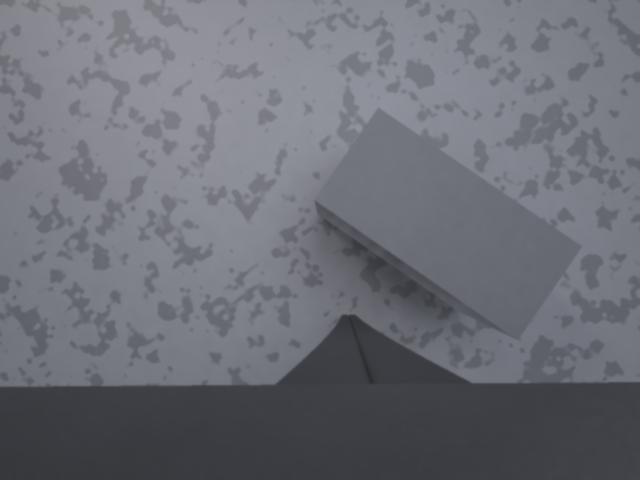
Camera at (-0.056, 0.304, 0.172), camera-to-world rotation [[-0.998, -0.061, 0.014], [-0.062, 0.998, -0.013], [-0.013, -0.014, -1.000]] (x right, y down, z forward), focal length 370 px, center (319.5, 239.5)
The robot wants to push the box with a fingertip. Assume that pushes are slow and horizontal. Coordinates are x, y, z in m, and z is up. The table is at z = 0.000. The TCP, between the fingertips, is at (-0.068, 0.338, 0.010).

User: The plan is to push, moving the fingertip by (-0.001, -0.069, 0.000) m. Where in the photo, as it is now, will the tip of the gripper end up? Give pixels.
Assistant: (359, 168)

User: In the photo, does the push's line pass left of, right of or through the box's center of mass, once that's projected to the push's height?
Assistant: Left of it

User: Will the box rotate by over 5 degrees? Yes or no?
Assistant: Yes
